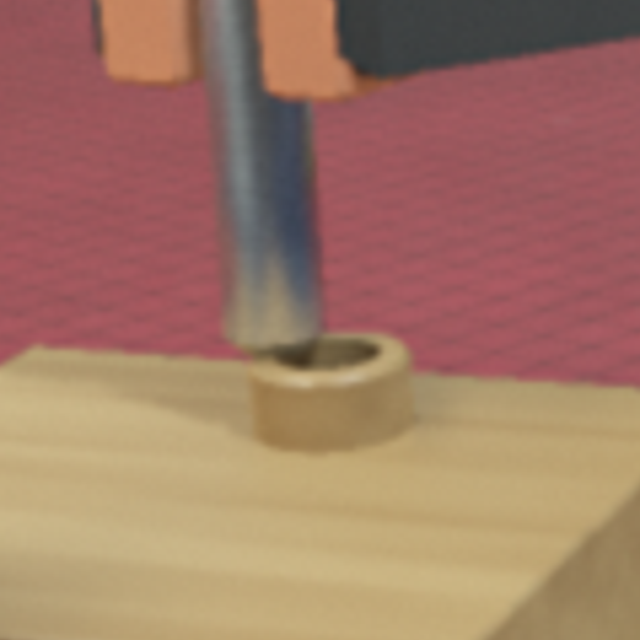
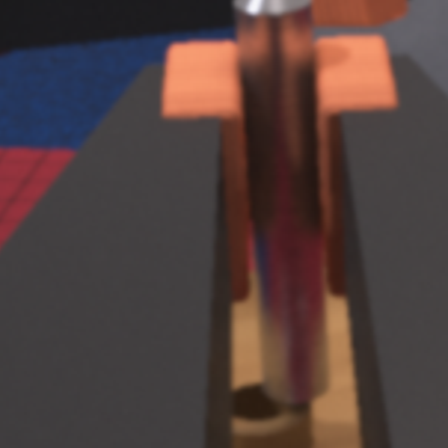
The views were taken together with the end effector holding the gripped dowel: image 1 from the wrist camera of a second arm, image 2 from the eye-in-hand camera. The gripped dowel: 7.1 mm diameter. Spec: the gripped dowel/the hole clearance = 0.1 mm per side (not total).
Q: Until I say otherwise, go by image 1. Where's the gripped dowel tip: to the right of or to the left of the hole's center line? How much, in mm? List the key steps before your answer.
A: Tip at (276, 347), hole at (328, 354)
Gap along the axis ≈ 0.2 mm
Pushed straight in, it lands at (276, 350)
Its miss has a component of 51.5 px left
Scale that way ≈ 14.66 px/mm
Offset = 51.5 / 14.66 = 3.5 mm
=> 3.5 mm left

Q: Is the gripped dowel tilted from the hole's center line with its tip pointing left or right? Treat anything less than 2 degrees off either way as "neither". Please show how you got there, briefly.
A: Tip at (276, 347)
20 mm back along its center line: (256, 62)
If it were straight, that would be at (252, 62)
The difference has a component of 4.4 px right
At about 14.96 px/mm, that's 4.4 / 14.96 = 0.3 mm
Its rear end leans asin(0.3 / 20) = 1° that way, so its tip points left
=> neither

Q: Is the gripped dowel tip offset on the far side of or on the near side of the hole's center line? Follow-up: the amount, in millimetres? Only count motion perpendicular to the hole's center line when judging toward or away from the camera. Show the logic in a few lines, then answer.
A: Image 1: tip at (276, 347), hole at (328, 354)
Image 2: tip at (297, 394), hole at (258, 401)
Let g be the gap along the axis, d the offset away from image 1's camera, and s the offset to the right in image 1
s ≈ -3.5 mm
In image 1 it looks 0.8 mm out along the axis: 0.96 g + 0.29 d = 0.8
In image 2 it looks 0.5 mm out along the axis: 0.84 g - 0.42 d - 0.34 s = 0.5
Solving: g = 0.2 mm, d = 2.1 mm
=> 2.1 mm to the far side

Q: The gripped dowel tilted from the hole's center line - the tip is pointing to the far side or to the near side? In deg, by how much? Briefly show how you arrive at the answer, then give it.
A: If it were straight, the gripped dowel would be seen about 73° from end-on
It's seen about 73° from end-on
Its rear end leans 73 - 73 = 0°
=> 0 degrees
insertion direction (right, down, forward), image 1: [0.06, 0.97, 0.23]
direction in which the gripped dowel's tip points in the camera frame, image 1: [0.05, 0.97, 0.24]
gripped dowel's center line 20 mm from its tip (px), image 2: (286, 223)
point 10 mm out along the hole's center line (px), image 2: (253, 318)
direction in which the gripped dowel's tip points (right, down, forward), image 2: [0.03, 0.89, 0.46]
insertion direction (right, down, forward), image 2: [0.01, 0.89, 0.46]
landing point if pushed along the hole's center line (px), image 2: (297, 396)

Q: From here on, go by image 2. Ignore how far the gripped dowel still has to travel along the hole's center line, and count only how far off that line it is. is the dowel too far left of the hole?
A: no

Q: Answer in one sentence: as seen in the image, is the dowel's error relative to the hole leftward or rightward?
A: Its error is rightward.

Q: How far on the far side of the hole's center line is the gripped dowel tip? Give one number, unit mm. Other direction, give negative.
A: +0.6

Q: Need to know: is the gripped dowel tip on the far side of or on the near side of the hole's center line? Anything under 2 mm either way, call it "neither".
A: neither
